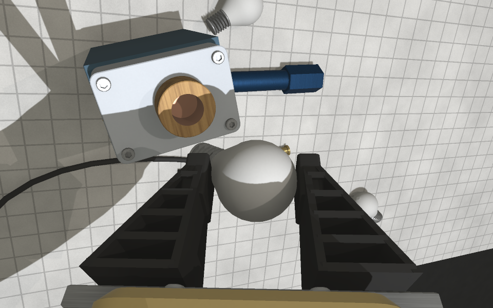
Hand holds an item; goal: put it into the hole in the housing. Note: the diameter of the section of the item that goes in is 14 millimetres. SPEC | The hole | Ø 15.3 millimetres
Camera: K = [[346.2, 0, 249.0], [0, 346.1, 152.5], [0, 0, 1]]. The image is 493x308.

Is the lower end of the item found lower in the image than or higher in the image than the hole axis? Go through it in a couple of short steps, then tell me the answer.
Leading end at [199, 157], hole at [187, 110]
Gap along the axis ≈ 24.6 mm
Pushed straight in, it lands at [187, 139]
Its miss has a component of 28.8 px down in the image
Scale that way ≈ 2.02 px/mm
Offset = 28.8 / 2.02 = 14.3 mm
Answer: lower
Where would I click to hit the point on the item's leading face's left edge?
[186, 162]
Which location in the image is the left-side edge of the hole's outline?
[171, 111]
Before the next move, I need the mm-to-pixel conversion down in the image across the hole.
2.1
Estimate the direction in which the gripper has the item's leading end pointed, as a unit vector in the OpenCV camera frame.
[-0.74, -0.25, 0.63]
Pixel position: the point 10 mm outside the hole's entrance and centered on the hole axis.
[192, 115]
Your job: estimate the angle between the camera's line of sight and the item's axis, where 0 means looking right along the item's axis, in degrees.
44
